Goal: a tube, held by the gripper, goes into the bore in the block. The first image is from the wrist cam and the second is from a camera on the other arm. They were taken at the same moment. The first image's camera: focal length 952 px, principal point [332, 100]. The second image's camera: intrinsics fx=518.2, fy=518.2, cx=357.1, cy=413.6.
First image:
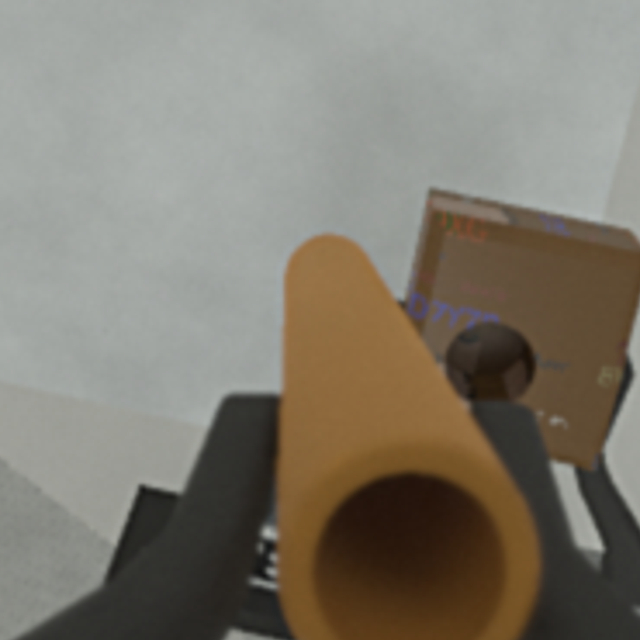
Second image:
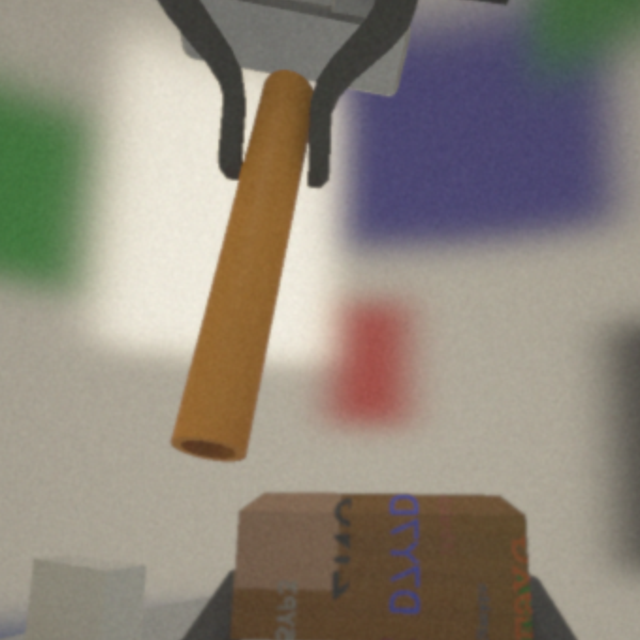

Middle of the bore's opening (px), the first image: [489, 365]
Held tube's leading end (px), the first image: [329, 279]
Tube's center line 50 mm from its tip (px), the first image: [355, 373]
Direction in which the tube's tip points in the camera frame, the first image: [-0.05, 0.03, 1.00]
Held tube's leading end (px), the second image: [208, 450]
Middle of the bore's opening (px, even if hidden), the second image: [357, 498]
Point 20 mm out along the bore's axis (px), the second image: [360, 360]
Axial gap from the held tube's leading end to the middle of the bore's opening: 8.1 mm
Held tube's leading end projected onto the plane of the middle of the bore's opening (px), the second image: [204, 500]
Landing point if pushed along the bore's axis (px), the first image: [333, 261]

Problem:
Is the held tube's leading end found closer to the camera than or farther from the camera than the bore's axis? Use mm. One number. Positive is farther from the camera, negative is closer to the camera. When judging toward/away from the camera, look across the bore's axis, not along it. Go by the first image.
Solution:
-16.3

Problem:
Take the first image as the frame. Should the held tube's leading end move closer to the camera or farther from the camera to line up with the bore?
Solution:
Farther

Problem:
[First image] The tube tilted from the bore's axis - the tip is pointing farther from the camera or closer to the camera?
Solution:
Farther

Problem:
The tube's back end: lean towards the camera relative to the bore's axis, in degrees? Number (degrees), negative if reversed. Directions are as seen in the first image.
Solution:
9

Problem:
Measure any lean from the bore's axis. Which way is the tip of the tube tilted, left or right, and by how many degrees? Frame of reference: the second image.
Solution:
Left, 7 degrees

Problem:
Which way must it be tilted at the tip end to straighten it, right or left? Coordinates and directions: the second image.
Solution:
right

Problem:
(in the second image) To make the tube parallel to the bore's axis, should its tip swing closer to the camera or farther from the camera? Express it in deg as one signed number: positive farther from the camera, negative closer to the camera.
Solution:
9

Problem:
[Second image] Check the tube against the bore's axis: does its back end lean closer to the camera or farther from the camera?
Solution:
Farther
